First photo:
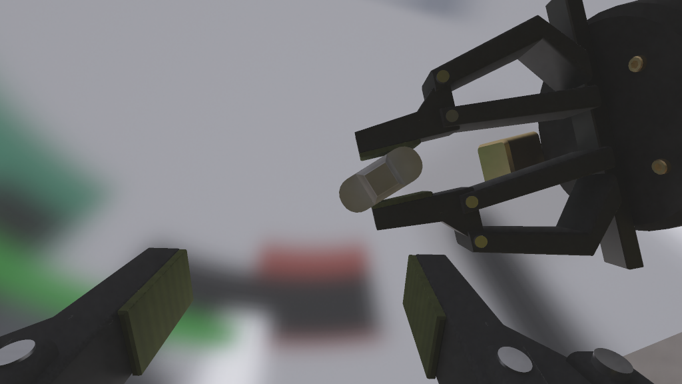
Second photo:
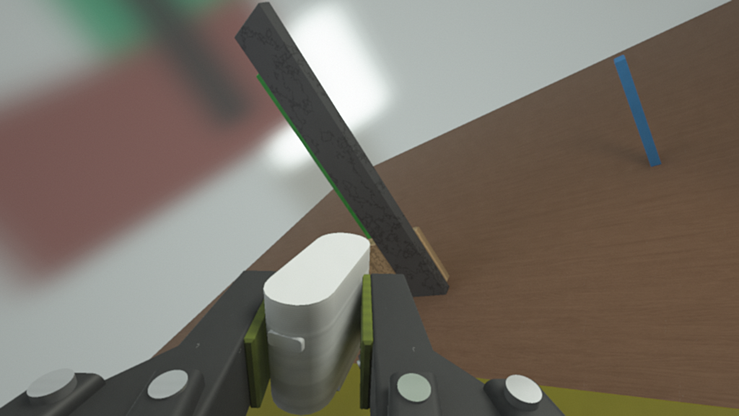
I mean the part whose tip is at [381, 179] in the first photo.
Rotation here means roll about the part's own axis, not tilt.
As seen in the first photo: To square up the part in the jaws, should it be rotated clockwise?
yes
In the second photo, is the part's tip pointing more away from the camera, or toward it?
away
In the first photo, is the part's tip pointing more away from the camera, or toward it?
toward
